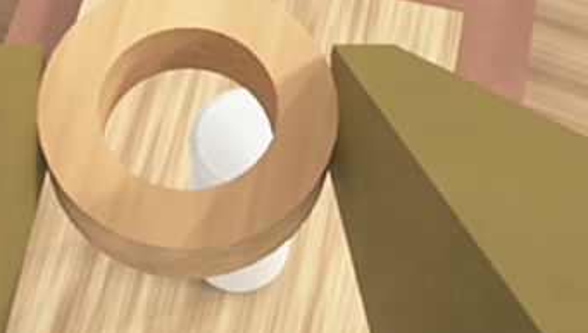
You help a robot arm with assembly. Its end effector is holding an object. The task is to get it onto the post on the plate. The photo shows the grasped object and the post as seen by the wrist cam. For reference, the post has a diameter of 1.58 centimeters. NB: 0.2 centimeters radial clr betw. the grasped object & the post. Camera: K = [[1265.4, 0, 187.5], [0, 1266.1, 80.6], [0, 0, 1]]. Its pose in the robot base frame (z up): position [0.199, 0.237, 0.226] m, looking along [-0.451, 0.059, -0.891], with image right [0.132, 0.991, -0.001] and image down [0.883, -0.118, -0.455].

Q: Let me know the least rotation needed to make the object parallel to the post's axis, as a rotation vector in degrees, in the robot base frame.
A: [0, 0, 0]
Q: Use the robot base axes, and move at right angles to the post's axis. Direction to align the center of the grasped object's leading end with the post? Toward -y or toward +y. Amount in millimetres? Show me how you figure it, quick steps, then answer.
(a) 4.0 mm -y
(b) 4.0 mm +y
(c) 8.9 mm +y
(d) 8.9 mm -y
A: Move to the right ≈ 7.5 mm, along [0.19, 0.98, 0.00]
Move away from the viewer ≈ 8.1 mm, along [-0.98, 0.19, 0.00]
y: 7.5 × 0.98 + 8.1 × 0.19 = 8.9 mm
=> c
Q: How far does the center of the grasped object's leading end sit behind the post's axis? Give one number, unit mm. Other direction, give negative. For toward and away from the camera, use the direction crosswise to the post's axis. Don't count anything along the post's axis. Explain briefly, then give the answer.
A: Bottom at [188, 144], post at [248, 138]
Gap along the axis ≈ 15.2 mm
Pushed straight on, it lands at [188, 192]
Its miss has a component of 57.6 px toward the viewer
Scale that way ≈ 7.1 px/mm
Offset = 57.6 / 7.1 = 8.1 mm
=> -8.1
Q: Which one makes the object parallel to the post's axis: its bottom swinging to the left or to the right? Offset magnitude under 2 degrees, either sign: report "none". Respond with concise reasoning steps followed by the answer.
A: Bottom at [188, 144]
10 mm back along its center line: [187, 107]
If it were straight, that would be at [187, 107]
The difference has a component of 0.2 px to the left
At about 9.04 px/mm, that's 0.2 / 9.04 = 0.0 mm
Its top leans asin(0.0 / 10) = 0° that way
=> none
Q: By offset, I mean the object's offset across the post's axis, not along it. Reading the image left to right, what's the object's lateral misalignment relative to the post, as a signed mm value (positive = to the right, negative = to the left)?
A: -7.5 mm
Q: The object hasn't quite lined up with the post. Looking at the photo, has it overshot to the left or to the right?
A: It has overshot to the left.
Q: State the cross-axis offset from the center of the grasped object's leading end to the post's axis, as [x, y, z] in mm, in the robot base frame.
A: [-6.6, 8.9, 0.0]
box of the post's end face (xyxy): [197, 92, 300, 186]
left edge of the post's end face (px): [197, 135]
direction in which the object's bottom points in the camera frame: [0.00, 0.45, 0.89]
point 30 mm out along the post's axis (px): [259, 25]
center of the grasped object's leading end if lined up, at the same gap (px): [253, 85]
